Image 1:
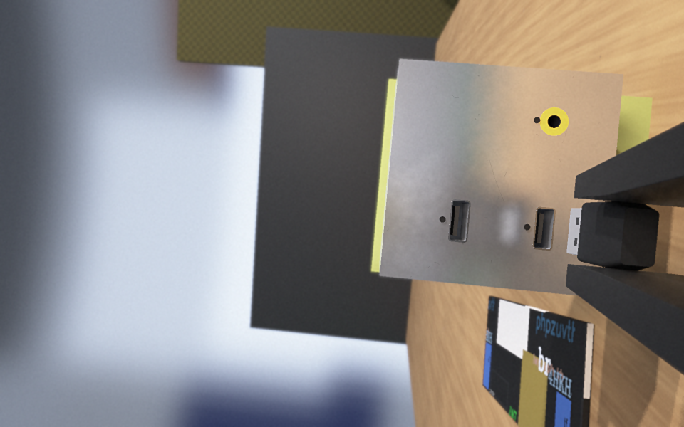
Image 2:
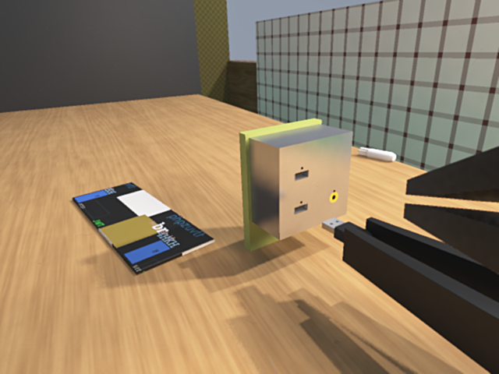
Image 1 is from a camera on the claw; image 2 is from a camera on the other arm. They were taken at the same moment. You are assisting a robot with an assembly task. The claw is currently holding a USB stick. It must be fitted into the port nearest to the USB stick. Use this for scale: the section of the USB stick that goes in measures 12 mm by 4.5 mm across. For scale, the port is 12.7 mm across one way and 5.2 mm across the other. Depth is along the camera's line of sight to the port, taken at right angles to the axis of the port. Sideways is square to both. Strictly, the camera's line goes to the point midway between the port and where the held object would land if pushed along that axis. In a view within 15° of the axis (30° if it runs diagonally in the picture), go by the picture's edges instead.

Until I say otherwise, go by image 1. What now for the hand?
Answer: It's lined up and straight, so slide it straight in.
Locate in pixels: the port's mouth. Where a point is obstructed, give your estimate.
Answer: [544, 228]
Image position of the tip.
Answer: [577, 231]
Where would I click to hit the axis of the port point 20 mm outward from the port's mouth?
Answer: [567, 230]
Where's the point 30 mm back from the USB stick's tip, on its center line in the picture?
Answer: [633, 236]
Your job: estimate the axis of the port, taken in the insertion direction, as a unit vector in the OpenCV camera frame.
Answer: [0.07, 0.00, 1.00]
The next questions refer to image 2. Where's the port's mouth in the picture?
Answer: [301, 208]
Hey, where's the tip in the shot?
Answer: [328, 222]
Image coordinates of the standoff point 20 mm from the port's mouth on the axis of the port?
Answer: [320, 218]
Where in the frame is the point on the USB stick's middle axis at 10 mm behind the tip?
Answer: [338, 228]
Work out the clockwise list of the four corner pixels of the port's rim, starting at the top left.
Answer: [294, 207], [307, 203], [307, 209], [294, 214]
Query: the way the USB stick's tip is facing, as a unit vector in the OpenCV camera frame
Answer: [-0.55, -0.30, 0.78]
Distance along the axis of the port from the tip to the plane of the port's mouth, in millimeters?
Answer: 27.6 mm
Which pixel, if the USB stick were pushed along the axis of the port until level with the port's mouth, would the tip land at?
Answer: [301, 208]
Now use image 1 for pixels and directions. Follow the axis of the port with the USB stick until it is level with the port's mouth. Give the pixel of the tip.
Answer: [543, 228]
